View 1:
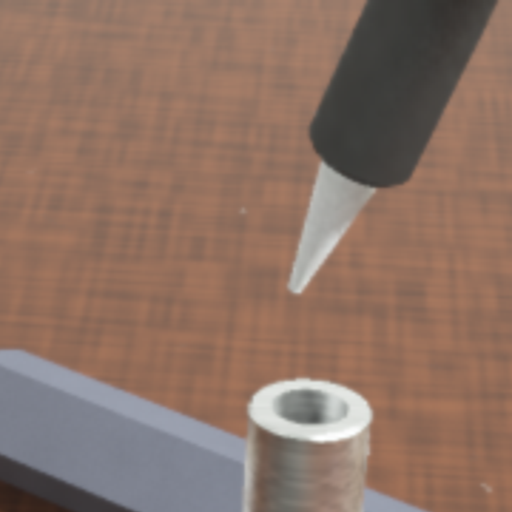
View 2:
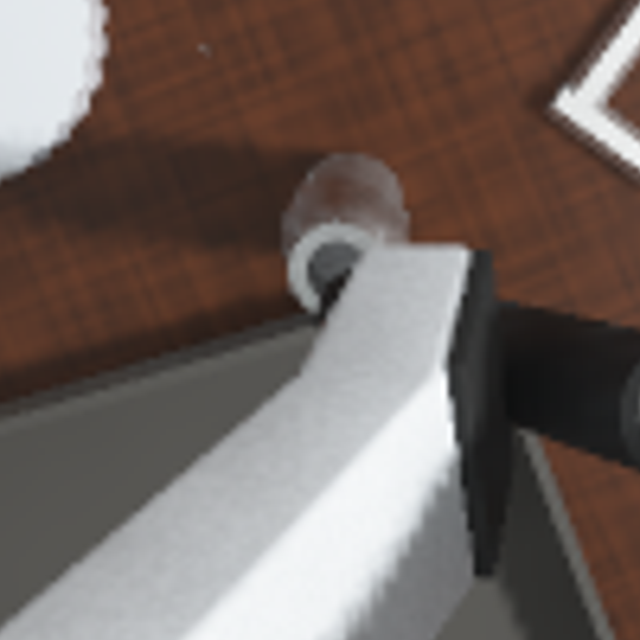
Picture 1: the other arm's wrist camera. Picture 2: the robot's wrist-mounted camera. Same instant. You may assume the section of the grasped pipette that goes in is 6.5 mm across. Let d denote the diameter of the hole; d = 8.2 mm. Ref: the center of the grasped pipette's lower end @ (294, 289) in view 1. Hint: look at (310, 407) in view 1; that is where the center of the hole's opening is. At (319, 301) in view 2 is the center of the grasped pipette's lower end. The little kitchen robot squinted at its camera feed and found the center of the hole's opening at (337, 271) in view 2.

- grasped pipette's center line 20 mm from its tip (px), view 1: (375, 118)
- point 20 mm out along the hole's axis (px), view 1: (323, 226)
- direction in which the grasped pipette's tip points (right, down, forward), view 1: [-0.38, 0.67, 0.64]
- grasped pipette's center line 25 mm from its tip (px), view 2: (389, 324)
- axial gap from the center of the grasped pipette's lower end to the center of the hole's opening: 13.6 mm
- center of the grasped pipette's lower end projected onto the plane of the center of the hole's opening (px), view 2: (323, 285)
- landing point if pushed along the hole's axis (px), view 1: (286, 409)
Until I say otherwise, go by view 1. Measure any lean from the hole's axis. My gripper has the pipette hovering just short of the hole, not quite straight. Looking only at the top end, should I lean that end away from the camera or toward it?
Away from the camera.
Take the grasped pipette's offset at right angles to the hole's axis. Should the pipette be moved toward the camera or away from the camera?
away from the camera
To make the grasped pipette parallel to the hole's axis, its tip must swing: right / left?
right
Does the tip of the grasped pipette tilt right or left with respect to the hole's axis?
left
